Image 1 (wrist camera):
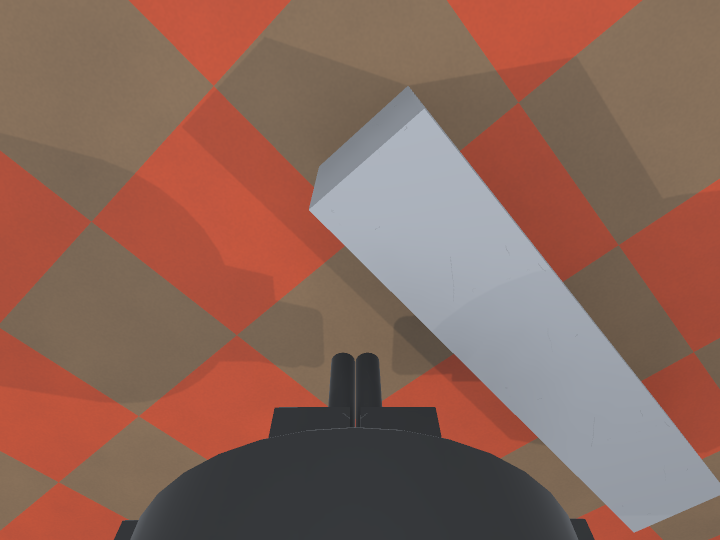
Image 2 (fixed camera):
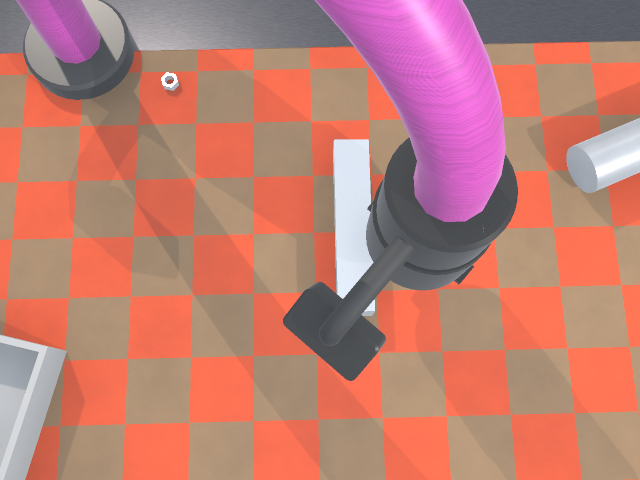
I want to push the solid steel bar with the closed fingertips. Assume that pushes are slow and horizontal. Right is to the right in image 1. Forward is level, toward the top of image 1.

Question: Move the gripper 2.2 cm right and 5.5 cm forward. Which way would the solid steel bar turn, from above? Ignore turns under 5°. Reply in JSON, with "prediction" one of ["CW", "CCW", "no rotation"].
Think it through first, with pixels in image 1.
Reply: The push goes from [355, 380] to [452, 191].
In image 1, it goes mostly up.
The center of mass is at [536, 340].
The push's line passes left of the center of mass.
Pushing up, left of the center of mass, turns it clockwise.
Answer: {"prediction": "CW"}
